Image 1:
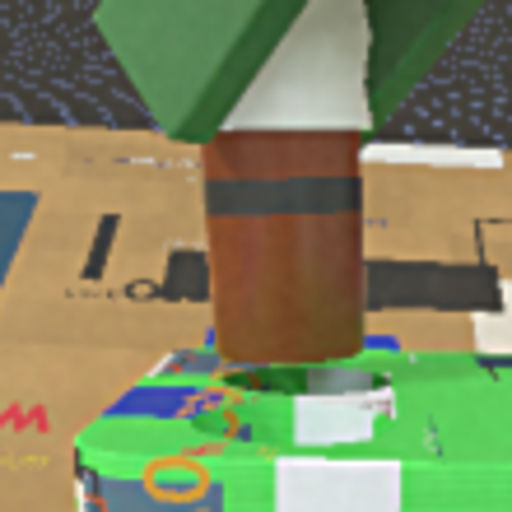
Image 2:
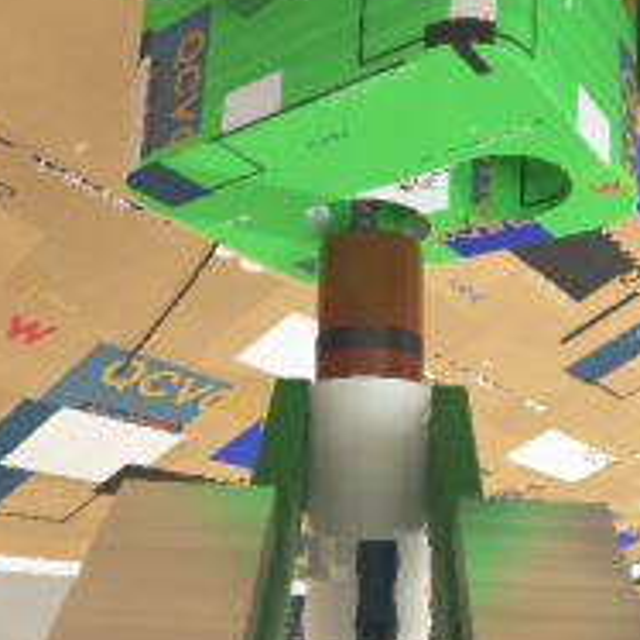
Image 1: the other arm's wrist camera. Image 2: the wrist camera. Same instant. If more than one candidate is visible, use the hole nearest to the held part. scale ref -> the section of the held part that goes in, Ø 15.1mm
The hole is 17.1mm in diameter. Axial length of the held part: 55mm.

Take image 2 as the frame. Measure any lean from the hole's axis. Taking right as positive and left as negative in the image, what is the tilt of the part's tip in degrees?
-2.0°

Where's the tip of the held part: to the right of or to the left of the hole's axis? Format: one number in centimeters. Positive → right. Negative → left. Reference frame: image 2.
0.03

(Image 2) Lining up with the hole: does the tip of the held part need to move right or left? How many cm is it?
0.03 cm left

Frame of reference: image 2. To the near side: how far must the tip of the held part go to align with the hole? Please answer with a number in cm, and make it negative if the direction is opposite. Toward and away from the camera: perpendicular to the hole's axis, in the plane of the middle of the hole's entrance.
0.19

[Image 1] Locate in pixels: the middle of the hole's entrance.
[307, 380]

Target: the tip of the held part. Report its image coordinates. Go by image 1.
[291, 353]

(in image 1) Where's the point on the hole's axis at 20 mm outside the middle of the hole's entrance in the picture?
[308, 165]

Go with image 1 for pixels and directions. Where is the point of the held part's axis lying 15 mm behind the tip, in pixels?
[283, 193]

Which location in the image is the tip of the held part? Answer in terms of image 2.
[371, 248]

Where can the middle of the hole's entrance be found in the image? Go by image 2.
[370, 226]

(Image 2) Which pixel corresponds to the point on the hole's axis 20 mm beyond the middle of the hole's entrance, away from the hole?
[363, 365]

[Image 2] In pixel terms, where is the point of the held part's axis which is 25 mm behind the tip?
[368, 423]

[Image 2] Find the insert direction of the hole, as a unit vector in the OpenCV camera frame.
[0.04, -0.98, 0.18]

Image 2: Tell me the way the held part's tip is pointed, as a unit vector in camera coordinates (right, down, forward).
[0.01, -0.99, 0.15]

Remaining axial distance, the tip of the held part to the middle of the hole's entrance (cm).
0.24 cm

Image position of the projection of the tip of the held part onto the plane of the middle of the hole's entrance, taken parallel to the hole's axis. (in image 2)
[372, 232]

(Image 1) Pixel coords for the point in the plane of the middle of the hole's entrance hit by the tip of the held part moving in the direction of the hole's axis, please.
[291, 378]

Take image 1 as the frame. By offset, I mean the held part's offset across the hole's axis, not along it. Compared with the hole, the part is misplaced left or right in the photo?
Left

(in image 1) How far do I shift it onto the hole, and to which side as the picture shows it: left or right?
1.6 mm to the right

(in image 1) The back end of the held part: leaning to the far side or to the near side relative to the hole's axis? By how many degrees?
0.2 degrees to the near side
